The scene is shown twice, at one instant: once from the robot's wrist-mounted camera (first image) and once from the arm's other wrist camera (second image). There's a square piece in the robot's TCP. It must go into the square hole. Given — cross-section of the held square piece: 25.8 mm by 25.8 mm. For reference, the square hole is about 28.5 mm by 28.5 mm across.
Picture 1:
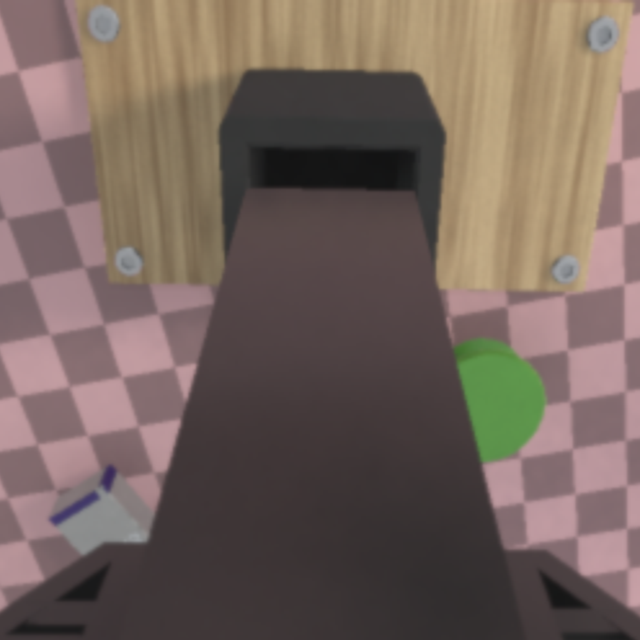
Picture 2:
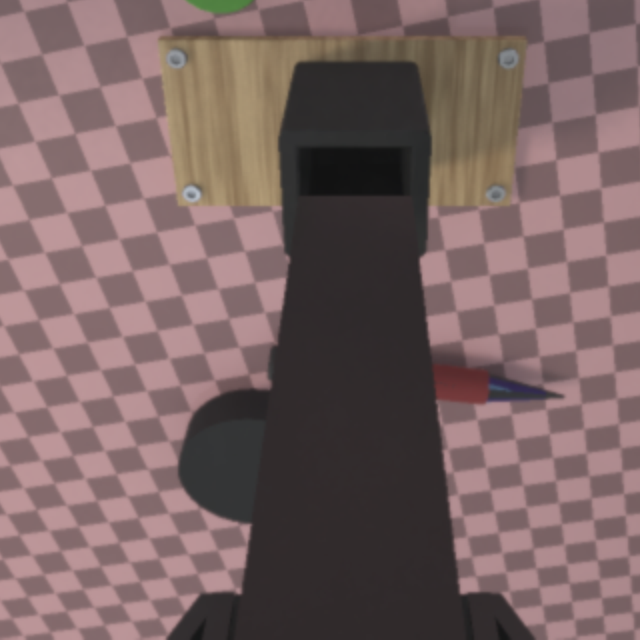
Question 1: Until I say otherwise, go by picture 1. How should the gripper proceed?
It's lined up and straight, so guide it straight in.
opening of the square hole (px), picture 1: x=330, y=236
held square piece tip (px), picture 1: x=329, y=274
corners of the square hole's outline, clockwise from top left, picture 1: x=248, y=148, x=415, y=151, x=405, y=316, x=253, y=313
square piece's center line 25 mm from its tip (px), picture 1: x=328, y=331
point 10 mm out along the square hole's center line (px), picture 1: x=330, y=253
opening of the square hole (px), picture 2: x=355, y=197
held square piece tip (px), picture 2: x=355, y=243
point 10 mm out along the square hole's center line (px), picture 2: x=354, y=217
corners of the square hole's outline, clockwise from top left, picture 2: x=298, y=148, x=411, y=148, x=408, y=243, x=302, y=243
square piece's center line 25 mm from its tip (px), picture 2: x=354, y=310
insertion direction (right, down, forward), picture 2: [0.00, -0.46, 0.89]
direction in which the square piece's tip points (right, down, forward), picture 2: [0.00, -0.45, 0.89]
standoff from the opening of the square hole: 21.3 mm
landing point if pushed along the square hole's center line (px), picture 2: x=355, y=198
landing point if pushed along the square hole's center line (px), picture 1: x=329, y=235
